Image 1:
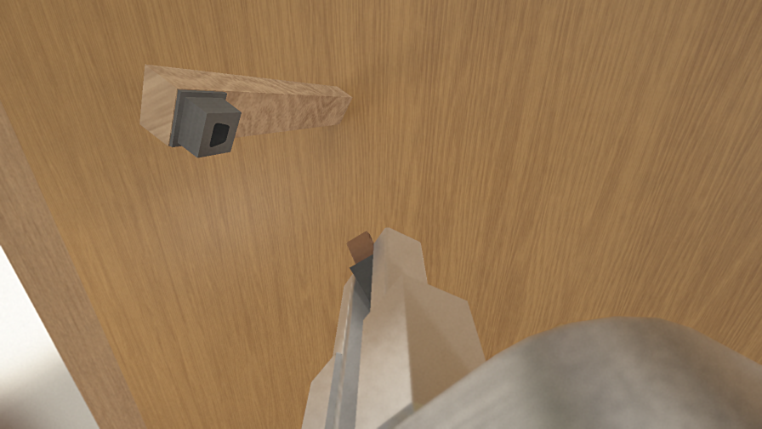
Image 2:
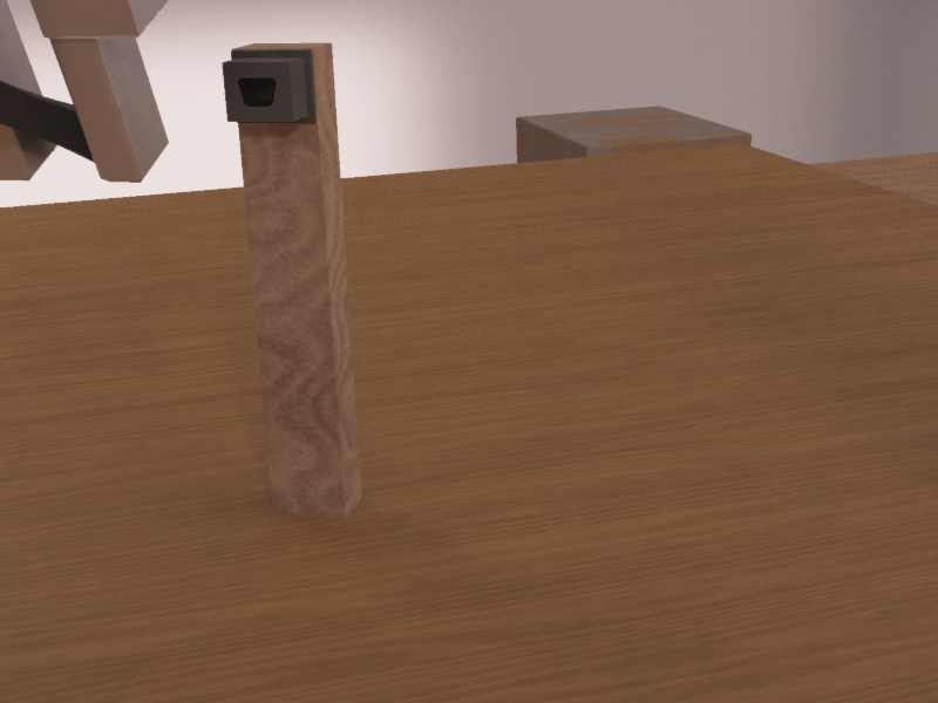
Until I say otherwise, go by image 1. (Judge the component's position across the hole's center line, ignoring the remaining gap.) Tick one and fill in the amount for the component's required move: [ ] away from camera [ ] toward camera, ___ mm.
Toward camera, 4.3 mm
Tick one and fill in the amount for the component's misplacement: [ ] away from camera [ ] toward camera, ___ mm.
Away from camera, 4.3 mm
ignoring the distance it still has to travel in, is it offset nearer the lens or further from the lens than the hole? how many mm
further from the lens, 4.3 mm
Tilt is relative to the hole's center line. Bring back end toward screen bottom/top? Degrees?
Toward screen top, 27°
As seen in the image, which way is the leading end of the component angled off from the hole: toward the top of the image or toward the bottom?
top
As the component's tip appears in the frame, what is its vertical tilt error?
Tip tilted up
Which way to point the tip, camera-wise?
Toward the camera.
